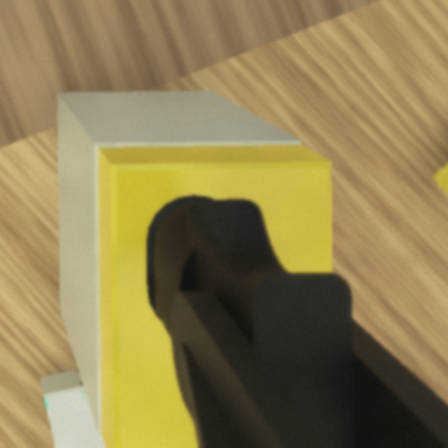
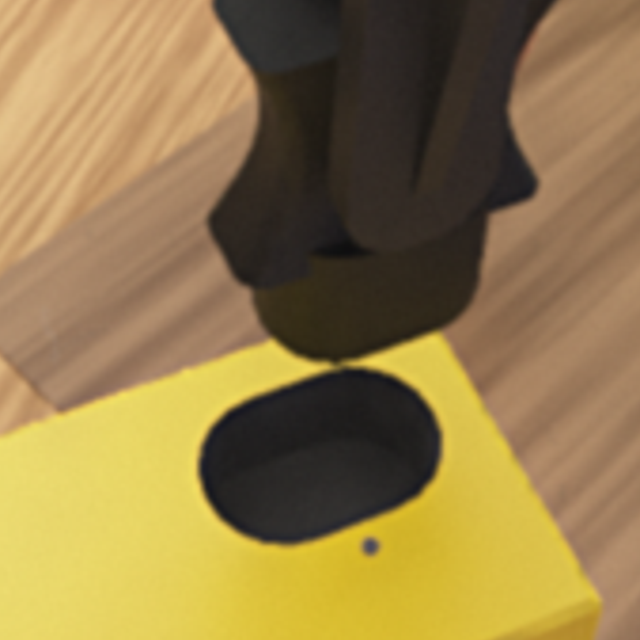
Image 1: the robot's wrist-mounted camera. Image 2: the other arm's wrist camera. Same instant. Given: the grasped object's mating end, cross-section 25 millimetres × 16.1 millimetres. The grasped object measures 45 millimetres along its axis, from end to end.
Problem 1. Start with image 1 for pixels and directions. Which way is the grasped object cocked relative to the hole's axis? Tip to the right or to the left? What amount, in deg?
0 deg
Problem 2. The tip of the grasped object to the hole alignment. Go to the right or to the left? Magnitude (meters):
0.005 m right
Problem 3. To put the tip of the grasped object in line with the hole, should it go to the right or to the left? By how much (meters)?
0.005 m right
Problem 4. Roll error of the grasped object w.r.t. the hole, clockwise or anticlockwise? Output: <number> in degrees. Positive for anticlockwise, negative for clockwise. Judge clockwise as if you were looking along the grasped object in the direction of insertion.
0
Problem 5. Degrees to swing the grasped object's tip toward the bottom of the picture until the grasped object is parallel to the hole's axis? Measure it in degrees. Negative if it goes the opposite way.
0
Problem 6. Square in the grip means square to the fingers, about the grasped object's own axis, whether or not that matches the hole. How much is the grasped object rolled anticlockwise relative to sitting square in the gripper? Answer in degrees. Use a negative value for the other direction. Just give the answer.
0
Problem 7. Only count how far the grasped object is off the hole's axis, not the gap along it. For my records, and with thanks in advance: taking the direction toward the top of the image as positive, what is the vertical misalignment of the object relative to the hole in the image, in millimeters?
+6 mm
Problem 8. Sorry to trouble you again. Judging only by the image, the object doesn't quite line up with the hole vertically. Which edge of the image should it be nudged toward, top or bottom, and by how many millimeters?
Bottom, 6 mm
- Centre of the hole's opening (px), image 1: [194, 265]
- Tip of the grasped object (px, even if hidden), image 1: [199, 271]
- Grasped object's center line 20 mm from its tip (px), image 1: [237, 321]
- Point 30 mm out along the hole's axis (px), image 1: [247, 334]
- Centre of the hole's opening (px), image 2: [321, 452]
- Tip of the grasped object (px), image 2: [365, 291]
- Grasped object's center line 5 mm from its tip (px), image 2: [368, 261]
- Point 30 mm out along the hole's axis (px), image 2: [336, 280]
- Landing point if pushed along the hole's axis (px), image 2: [354, 399]
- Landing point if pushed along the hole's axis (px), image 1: [170, 233]
